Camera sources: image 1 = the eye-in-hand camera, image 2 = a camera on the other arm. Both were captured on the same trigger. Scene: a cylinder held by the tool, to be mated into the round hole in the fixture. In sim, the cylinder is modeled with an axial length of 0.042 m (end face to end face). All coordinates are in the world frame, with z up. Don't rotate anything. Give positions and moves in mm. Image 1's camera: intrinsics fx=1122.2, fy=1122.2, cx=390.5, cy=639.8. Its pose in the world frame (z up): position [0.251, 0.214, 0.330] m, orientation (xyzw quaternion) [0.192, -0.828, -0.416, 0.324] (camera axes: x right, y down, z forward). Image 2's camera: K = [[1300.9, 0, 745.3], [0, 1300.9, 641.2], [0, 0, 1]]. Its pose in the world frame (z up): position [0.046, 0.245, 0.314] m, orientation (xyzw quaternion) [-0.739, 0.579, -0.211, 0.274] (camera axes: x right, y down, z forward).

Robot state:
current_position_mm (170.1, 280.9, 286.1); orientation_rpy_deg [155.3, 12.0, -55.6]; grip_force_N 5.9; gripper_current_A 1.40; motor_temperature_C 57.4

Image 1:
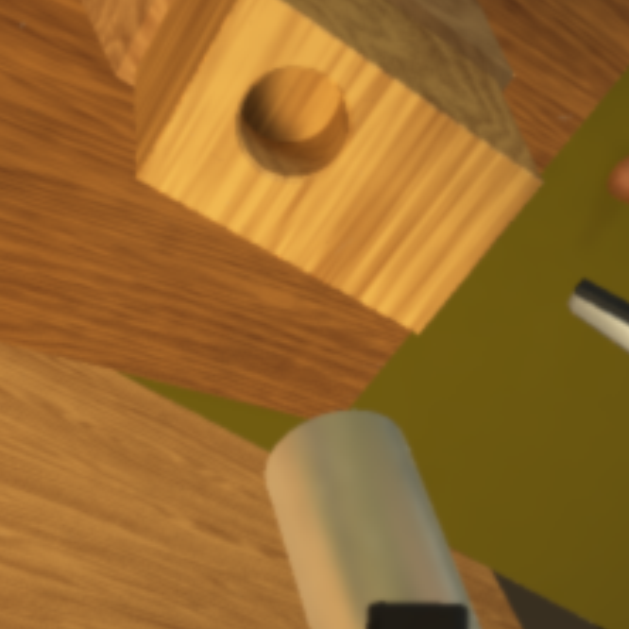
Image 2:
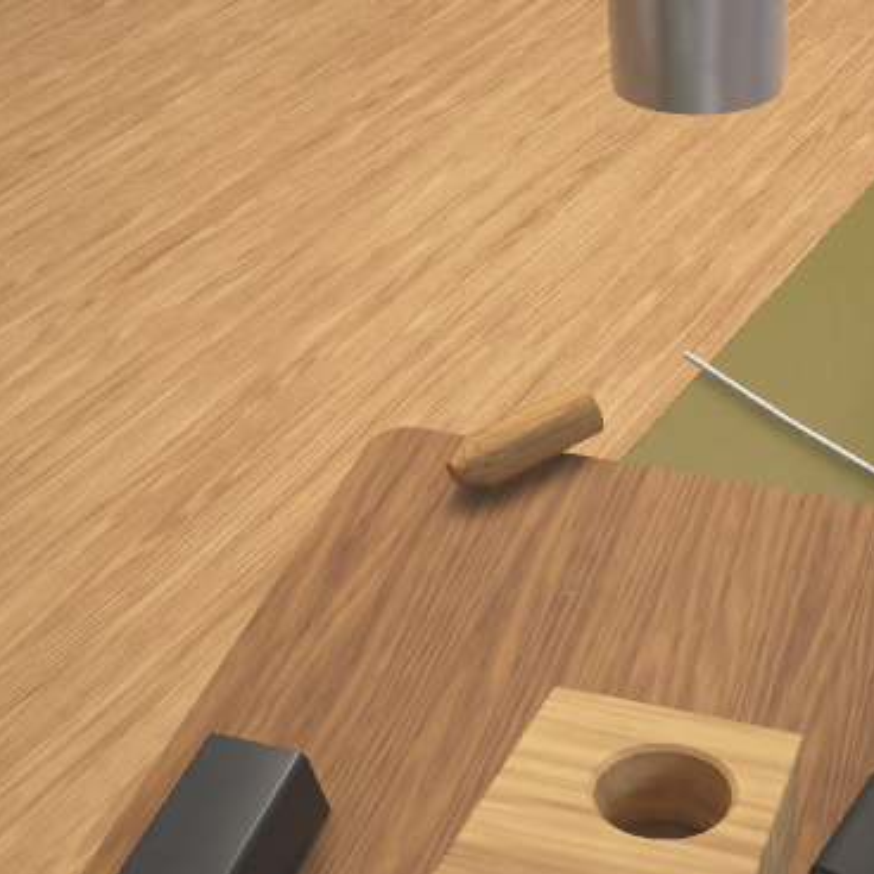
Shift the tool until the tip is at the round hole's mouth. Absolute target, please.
(141.0, 280.5, 204.8)
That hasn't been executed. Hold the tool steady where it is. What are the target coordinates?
(170.1, 280.9, 286.1)
